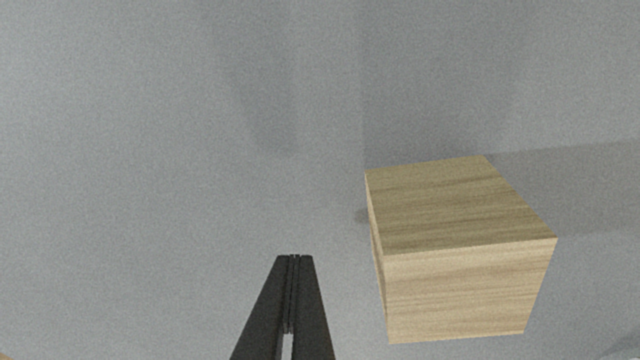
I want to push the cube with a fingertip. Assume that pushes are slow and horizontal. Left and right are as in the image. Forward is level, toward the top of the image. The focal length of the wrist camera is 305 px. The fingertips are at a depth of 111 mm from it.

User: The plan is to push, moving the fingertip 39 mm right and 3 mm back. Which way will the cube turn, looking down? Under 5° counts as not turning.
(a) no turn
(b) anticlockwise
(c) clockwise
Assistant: b
